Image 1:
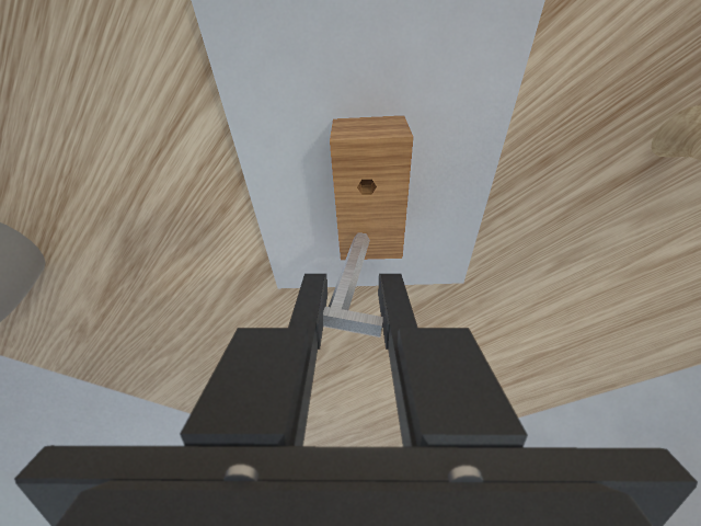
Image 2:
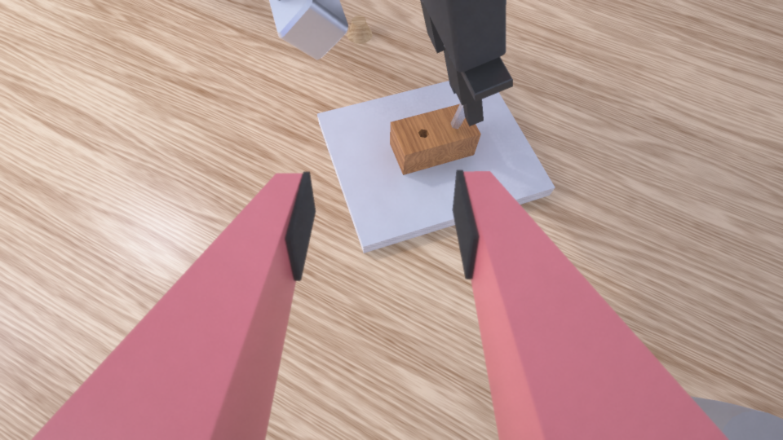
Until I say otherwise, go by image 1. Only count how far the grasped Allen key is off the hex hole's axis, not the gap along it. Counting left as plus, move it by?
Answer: -3.2 mm

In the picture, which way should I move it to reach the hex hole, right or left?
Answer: right

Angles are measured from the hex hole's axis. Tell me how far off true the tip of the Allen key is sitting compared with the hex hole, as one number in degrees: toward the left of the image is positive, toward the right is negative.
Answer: -13°

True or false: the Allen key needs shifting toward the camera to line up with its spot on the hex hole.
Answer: True
